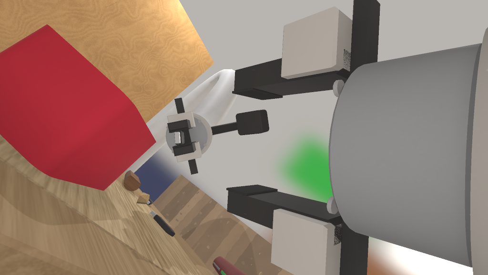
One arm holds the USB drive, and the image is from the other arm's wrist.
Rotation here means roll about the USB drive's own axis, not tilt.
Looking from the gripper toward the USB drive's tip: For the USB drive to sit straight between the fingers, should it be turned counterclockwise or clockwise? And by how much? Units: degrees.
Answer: clockwise, 8°
